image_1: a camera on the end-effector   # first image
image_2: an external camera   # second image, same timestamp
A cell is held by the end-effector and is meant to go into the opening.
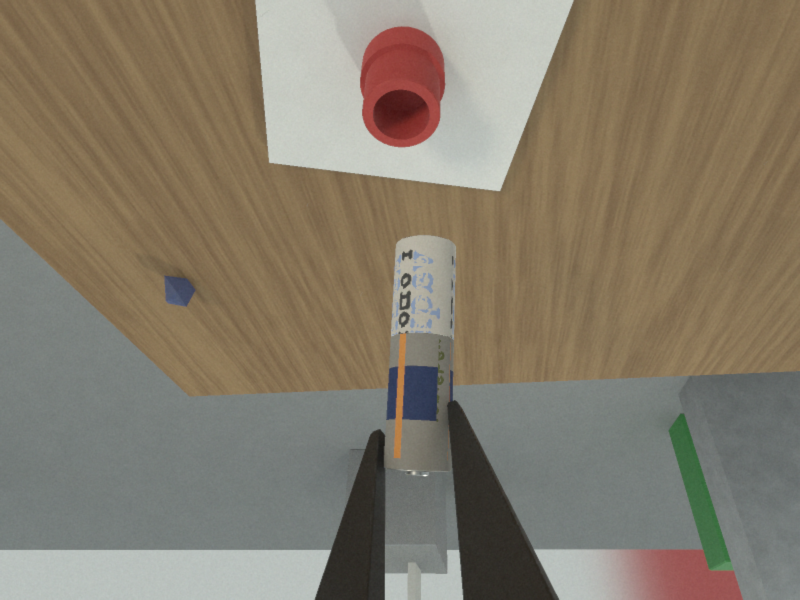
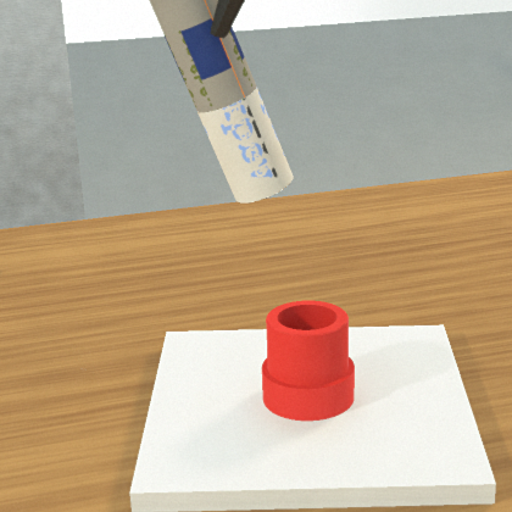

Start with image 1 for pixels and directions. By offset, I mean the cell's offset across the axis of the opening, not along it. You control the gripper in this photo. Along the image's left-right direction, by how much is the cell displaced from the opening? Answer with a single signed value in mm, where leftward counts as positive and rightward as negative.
-9 mm
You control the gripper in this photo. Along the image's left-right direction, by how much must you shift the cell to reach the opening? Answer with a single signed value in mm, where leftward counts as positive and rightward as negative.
+9 mm
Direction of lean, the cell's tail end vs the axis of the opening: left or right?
left
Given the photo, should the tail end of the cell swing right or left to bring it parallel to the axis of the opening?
right
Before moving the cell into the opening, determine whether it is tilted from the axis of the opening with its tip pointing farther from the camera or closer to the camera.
closer
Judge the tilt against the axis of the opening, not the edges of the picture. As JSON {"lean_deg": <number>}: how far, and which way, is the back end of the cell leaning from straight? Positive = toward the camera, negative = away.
{"lean_deg": -20}
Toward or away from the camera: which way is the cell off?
Away from the camera
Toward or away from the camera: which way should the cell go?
Toward the camera
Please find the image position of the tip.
(425, 246)
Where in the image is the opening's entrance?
(401, 115)
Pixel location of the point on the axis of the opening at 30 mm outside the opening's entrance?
(398, 174)
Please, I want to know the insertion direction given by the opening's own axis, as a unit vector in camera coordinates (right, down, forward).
[0.03, -0.81, 0.59]
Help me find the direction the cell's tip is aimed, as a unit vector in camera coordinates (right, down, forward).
[0.05, -0.96, 0.28]
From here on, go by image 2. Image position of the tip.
(264, 189)
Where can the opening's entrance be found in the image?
(307, 317)
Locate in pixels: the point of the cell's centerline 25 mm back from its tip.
(232, 111)
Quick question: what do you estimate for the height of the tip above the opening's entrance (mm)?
47
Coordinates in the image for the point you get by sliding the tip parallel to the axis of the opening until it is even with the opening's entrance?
(269, 332)
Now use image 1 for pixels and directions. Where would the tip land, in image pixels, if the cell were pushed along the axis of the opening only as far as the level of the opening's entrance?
(425, 148)
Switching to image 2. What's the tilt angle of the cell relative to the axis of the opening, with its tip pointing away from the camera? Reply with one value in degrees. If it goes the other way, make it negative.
1
